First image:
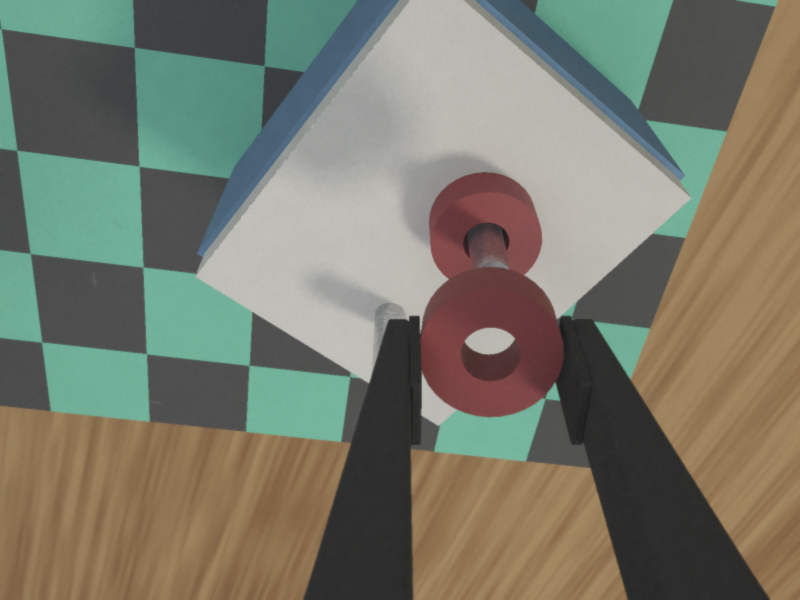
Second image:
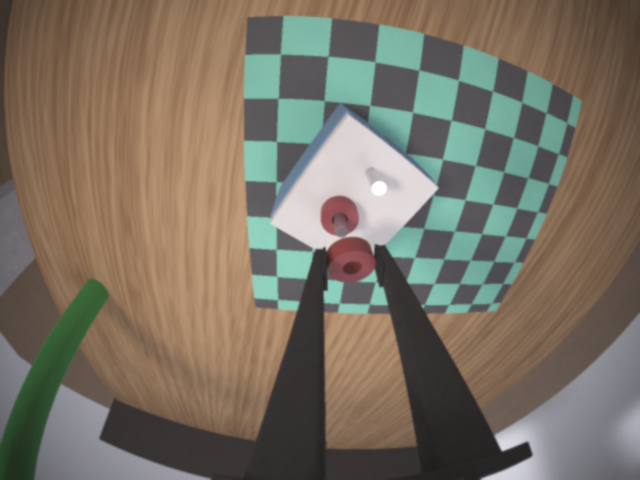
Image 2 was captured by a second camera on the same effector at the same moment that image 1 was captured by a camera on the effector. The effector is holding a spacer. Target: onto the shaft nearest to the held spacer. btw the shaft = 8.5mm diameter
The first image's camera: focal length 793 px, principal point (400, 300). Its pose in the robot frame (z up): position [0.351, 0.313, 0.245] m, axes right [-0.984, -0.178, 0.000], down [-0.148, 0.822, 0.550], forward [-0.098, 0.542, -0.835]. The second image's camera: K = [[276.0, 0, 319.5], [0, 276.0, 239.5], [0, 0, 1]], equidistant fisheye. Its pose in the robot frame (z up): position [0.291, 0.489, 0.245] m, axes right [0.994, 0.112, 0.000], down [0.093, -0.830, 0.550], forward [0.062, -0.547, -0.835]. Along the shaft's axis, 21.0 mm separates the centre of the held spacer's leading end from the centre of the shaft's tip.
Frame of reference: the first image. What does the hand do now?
Tilt the spacer's tail end 2° to the right and 11° further from the camera, pivoting on its leading end. Shift the spacer 3 mm to the right and 2 mm further from the camera. Then guide it straight on.
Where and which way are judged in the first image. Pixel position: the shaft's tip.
(492, 278)
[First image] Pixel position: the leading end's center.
(488, 329)
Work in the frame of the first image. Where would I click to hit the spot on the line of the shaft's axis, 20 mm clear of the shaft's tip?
(502, 331)
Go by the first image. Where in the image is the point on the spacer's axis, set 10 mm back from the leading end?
(490, 351)
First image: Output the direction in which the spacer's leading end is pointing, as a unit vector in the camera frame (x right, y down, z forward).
[0.08, -0.38, 0.92]
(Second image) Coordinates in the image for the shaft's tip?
(341, 232)
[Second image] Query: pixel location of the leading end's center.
(348, 253)
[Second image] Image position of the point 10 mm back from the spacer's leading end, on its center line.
(351, 266)
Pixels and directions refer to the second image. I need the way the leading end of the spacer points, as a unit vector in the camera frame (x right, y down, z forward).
[-0.09, -0.69, 0.72]
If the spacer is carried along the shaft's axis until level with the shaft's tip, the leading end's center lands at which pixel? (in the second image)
(346, 233)
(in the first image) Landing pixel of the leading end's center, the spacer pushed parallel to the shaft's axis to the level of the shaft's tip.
(479, 273)
